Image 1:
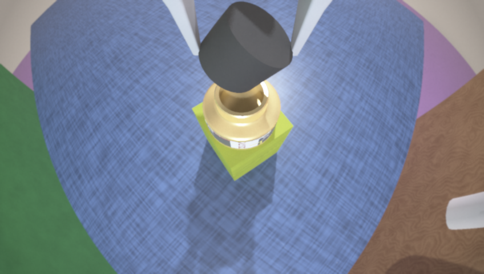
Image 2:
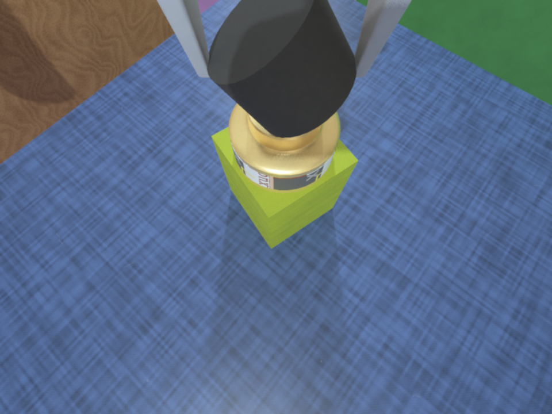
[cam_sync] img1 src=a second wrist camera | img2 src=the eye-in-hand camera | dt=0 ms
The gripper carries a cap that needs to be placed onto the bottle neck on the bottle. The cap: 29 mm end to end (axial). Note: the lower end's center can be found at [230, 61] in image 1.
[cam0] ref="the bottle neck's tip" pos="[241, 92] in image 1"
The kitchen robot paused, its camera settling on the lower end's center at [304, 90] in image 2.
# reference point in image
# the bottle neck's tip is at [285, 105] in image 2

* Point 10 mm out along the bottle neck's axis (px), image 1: [241, 83]
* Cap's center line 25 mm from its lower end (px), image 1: [257, 36]
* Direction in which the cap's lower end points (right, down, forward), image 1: [-0.57, 0.22, 0.79]
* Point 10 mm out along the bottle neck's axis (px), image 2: [286, 89]
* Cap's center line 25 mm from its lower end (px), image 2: [263, 36]
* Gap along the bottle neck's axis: 19.3 mm
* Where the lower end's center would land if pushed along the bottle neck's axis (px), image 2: [299, 122]
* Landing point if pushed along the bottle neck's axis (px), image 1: [232, 81]

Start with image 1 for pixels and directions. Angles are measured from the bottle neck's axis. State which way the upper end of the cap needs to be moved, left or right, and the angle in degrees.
Left, 34 degrees

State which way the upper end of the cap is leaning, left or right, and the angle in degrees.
Right, 34 degrees

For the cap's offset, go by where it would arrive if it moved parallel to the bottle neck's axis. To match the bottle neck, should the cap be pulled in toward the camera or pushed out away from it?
Pulled in

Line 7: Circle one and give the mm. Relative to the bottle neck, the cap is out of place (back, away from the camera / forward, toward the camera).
Back, away from the camera, 9.3 mm

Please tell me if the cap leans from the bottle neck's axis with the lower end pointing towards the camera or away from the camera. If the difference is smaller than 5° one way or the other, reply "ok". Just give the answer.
Away

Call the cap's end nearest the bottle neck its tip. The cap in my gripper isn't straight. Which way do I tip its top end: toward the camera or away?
Away from the camera.

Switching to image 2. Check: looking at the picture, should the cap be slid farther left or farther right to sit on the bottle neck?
Farther left

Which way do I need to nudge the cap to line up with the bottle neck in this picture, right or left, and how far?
Left, 7.0 mm
